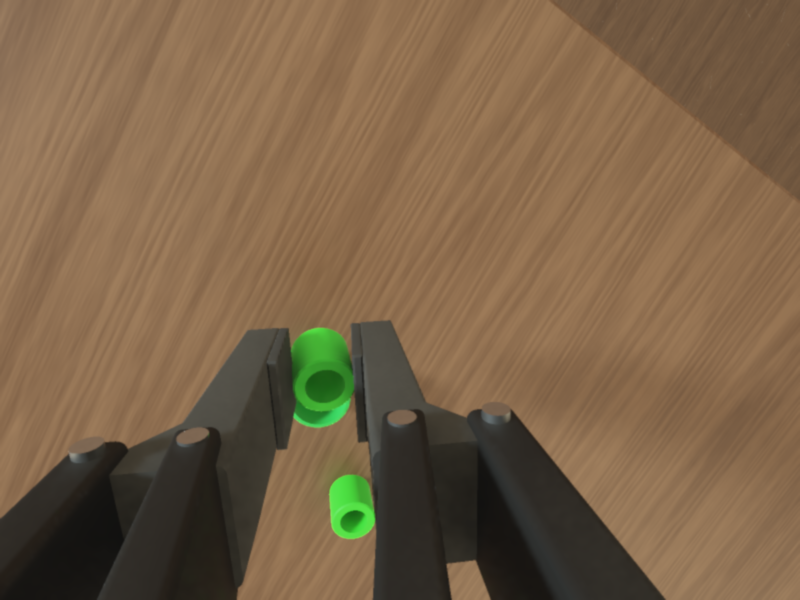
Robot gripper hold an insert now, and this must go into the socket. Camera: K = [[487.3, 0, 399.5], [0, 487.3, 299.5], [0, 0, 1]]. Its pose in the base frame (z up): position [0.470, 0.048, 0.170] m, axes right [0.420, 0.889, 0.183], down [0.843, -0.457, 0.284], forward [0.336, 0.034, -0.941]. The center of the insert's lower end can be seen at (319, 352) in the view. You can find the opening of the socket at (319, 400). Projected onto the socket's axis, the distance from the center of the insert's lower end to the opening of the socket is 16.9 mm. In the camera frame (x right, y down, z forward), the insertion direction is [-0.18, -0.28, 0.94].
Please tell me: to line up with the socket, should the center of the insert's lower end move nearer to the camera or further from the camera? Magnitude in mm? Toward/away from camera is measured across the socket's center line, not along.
Further, 24.3 mm

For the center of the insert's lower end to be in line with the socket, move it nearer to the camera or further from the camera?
Further

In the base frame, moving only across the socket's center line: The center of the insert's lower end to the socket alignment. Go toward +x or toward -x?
+x

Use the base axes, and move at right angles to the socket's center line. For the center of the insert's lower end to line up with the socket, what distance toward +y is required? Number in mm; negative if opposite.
-11.1

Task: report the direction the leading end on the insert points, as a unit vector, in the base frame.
[-0.15, 0.02, -0.99]

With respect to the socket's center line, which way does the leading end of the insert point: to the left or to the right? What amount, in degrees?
Left, 2.8°

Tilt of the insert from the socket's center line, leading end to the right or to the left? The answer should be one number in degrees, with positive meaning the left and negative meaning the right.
+2.8

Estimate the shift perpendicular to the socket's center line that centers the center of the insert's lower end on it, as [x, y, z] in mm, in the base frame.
[21.7, -11.1, 0.0]

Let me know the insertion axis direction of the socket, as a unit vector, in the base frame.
[0.00, 0.00, -1.00]

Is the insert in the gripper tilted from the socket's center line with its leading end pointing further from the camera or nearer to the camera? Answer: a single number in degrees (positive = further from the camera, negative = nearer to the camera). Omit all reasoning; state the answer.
-8.5

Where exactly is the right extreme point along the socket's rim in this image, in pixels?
(346, 397)

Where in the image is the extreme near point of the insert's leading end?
(318, 328)

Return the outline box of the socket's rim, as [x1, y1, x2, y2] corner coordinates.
[291, 375, 346, 424]

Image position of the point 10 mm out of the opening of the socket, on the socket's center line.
(320, 415)

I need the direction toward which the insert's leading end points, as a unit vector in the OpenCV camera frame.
[-0.23, -0.42, 0.88]

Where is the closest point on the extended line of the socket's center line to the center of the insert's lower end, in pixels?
(320, 426)

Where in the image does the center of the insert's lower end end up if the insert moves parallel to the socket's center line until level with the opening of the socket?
(318, 332)

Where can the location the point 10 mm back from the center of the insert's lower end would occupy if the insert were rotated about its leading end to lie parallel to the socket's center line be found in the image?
(320, 367)
